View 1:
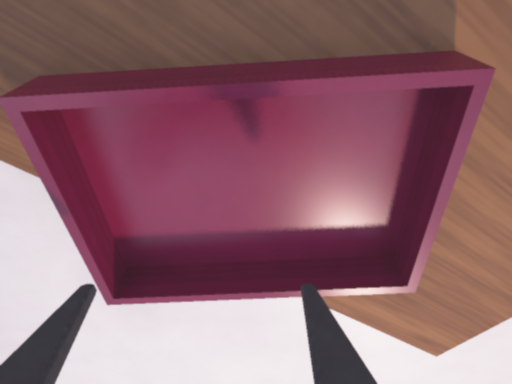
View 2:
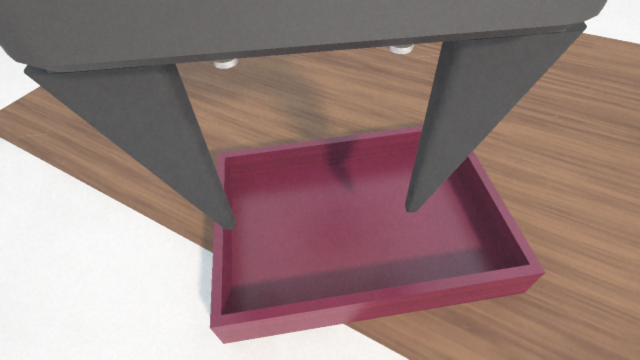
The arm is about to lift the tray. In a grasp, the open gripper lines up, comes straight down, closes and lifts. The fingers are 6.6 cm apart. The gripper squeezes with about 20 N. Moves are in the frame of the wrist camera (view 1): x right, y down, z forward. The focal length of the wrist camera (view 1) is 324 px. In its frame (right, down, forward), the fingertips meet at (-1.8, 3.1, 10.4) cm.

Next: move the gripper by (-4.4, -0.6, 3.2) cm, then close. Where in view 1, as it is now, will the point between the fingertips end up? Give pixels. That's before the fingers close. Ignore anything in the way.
(108, 250)

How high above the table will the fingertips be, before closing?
0.7 cm

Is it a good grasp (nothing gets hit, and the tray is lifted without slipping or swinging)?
Yes.
